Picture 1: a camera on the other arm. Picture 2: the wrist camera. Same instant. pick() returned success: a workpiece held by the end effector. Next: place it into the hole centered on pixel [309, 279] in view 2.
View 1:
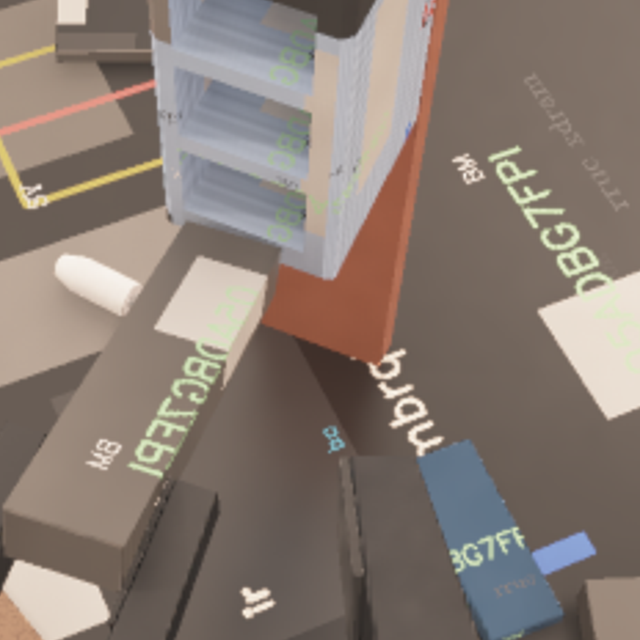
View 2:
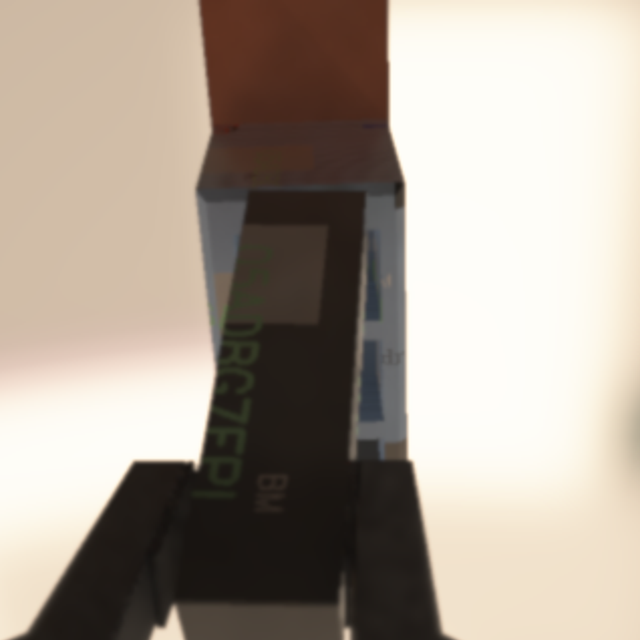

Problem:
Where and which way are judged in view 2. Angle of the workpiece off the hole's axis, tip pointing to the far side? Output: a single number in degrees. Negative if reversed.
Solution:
-18
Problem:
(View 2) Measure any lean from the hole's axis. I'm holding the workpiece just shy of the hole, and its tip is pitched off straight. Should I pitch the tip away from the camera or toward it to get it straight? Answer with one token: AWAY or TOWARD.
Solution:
AWAY
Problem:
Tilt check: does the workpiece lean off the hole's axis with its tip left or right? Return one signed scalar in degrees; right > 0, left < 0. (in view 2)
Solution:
5
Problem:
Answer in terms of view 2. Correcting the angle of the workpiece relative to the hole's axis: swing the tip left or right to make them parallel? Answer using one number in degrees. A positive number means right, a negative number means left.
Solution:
-5
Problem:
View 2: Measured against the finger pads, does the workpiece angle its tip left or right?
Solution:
Right
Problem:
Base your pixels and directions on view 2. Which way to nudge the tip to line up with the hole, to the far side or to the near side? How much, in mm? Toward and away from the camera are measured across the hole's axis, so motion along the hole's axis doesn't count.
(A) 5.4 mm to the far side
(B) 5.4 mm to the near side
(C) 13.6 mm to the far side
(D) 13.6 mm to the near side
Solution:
C
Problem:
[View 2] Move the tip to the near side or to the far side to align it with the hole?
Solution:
Far side
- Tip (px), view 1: (231, 256)
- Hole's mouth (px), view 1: (242, 202)
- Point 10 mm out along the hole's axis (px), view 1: (222, 238)
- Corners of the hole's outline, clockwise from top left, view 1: (179, 149), (307, 194), (303, 252), (183, 209)
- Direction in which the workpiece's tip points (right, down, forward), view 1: [0.29, -0.66, 0.69]
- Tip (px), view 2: (309, 217)
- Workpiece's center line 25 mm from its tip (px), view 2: (299, 306)
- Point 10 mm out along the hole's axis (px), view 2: (309, 298)
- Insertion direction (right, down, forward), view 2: [-0.06, -0.52, 0.85]
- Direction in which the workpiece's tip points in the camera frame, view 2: [0.03, -0.76, 0.65]
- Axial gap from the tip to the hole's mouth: 4.3 mm
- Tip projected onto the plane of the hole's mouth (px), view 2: (309, 210)
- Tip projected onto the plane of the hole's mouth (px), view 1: (239, 241)
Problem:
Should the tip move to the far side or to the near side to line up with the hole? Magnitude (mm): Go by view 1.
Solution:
13.1 mm to the near side
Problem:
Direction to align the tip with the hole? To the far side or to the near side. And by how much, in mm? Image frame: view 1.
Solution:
13.1 mm to the near side
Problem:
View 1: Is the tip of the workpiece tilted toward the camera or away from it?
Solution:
away
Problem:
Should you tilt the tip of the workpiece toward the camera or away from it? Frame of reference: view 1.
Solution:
toward
